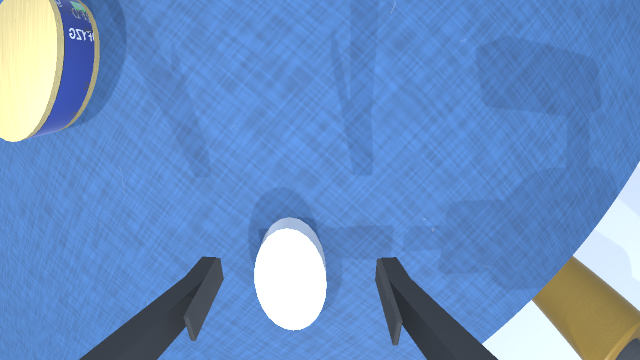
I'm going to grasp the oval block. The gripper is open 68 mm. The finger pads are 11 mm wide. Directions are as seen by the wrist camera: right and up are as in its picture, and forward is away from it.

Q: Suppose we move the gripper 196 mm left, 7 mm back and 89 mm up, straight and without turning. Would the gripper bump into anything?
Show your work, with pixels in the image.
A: Path of the gripper's tip: (297, 270) to (2, 104)
Height above the table: 32 mm to 15 mm
After 174 mm, a finger hits the can at (44, 111).
Answer: Yes
